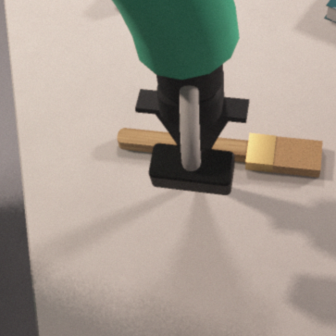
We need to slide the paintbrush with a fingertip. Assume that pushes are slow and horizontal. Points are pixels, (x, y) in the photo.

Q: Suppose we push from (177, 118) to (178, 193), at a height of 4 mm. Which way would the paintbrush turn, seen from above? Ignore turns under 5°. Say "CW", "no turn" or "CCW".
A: CCW
